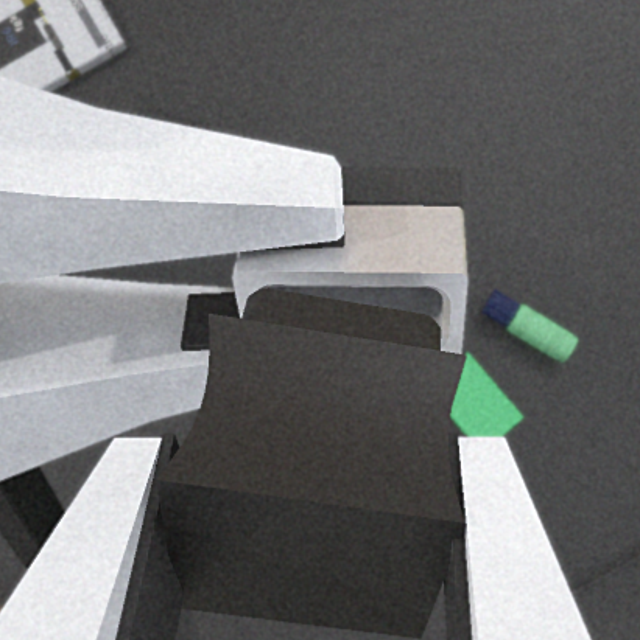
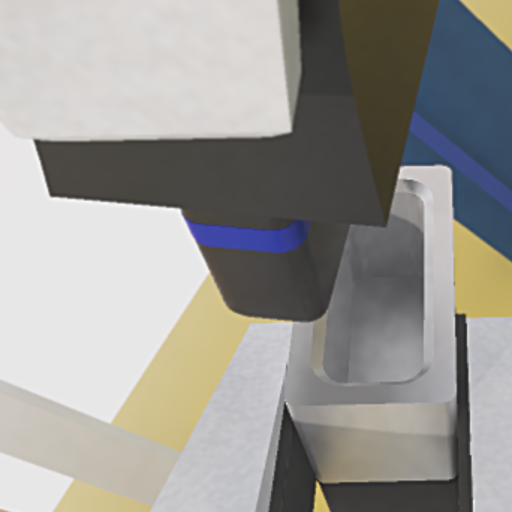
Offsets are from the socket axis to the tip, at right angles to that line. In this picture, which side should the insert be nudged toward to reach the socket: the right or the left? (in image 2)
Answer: It should be nudged toward the right.

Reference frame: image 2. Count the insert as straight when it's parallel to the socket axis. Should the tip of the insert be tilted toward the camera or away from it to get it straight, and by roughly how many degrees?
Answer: Toward the camera, 2.6°

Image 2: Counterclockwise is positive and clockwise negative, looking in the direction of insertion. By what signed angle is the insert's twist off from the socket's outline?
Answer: -8.6°

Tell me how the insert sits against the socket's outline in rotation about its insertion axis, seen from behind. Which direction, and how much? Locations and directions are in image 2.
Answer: Clockwise, 8.6 degrees

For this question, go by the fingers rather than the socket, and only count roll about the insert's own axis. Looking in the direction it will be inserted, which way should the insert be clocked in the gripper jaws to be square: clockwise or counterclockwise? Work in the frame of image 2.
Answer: Counterclockwise

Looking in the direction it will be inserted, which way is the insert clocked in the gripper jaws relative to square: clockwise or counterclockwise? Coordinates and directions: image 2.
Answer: Clockwise
